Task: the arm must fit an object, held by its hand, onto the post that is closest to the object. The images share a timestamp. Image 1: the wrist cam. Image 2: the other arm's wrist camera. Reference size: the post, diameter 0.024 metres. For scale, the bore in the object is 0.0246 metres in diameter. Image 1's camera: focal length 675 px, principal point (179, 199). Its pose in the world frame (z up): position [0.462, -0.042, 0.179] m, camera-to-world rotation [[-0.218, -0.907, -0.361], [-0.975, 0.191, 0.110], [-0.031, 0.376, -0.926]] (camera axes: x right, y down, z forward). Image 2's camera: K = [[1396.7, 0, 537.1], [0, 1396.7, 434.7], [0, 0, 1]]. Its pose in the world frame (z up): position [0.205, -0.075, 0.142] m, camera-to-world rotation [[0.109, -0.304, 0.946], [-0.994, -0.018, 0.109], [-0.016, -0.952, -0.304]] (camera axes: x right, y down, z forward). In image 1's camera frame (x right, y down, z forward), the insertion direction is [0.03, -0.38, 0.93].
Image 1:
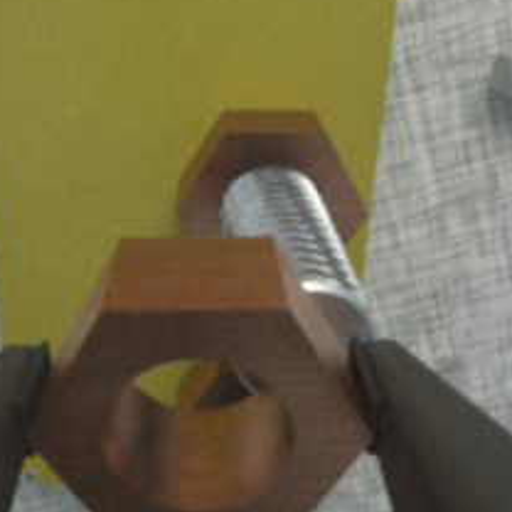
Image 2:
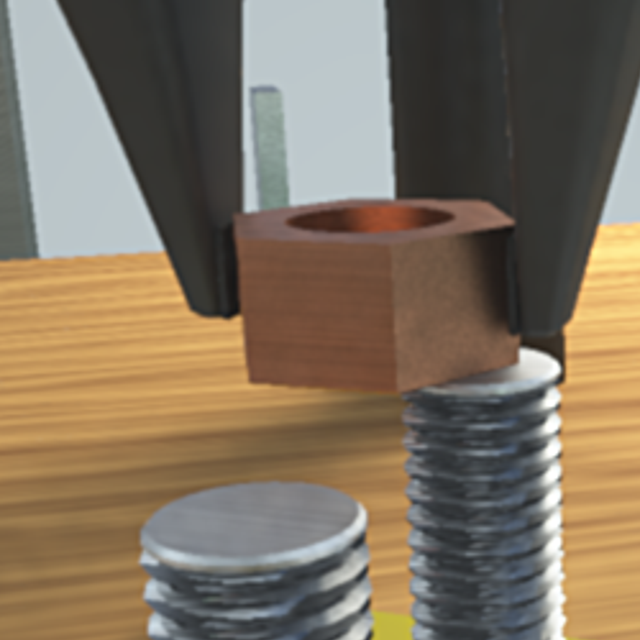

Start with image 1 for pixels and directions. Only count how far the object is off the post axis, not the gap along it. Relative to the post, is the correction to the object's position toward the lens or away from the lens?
Away from the lens
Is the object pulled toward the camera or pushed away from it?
pulled
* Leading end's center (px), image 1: (199, 347)
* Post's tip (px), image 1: (304, 350)
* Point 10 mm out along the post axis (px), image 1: (314, 391)
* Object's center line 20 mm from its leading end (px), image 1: (198, 437)
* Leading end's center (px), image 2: (377, 355)
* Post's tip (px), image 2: (480, 364)
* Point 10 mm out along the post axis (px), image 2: (478, 297)
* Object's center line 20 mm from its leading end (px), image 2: (370, 221)
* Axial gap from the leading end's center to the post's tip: 0.1 mm
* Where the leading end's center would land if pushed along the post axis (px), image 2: (377, 356)
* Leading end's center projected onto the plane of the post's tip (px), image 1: (199, 346)
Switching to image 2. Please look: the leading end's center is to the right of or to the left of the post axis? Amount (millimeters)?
Left, 14.9 mm
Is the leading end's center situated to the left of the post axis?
Yes
